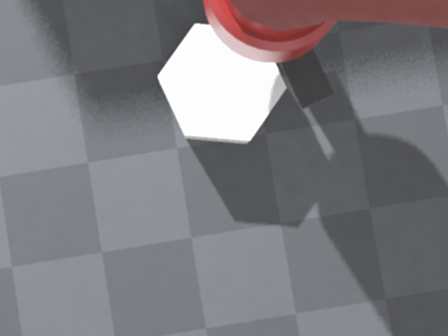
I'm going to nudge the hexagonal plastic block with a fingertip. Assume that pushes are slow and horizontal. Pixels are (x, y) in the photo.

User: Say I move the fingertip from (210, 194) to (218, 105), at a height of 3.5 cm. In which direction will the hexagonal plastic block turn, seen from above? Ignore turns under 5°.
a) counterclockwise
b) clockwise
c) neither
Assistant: c
